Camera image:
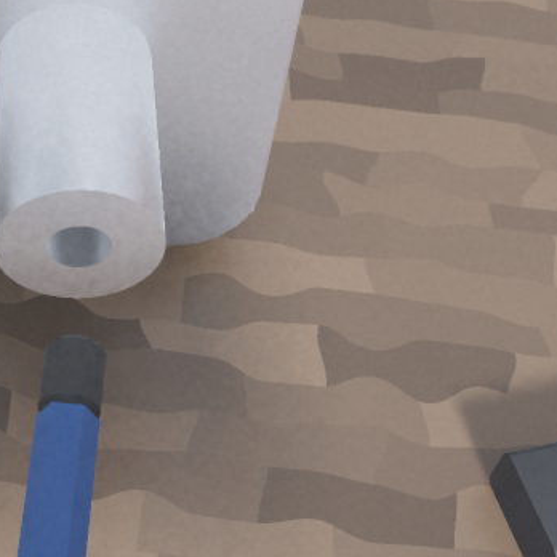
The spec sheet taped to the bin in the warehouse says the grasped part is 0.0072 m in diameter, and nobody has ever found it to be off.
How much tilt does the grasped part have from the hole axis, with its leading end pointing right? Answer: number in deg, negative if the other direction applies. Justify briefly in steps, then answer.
Leading end at (76, 347)
20 mm back along its center line: (58, 499)
If it were straight, that would be at (80, 500)
The difference has a component of 22.2 px left
At about 9.22 px/mm, that's 22.2 / 9.22 = 2.4 mm
Its tail end leans asin(2.4 / 20) = 7° that way, so its leading end points right
So: +7
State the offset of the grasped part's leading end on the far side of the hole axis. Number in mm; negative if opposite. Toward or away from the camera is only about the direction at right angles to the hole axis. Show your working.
Leading end at (76, 347), hole at (79, 247)
Gap along the axis ≈ 10.5 mm
Pushed straight in, it lands at (74, 276)
Its miss has a component of 28.7 px farther from the camera
Scale that way ≈ 5.11 px/mm
Offset = 28.7 / 5.11 = 5.6 mm
So: +5.6
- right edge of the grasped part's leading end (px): (98, 349)
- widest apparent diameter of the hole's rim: 66 px
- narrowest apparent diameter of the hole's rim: 41 px
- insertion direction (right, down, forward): [-0.03, -0.83, 0.55]
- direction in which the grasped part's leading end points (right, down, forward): [0.09, -0.83, 0.56]
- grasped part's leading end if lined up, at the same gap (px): (81, 319)
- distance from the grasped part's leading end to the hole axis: 5.7 mm
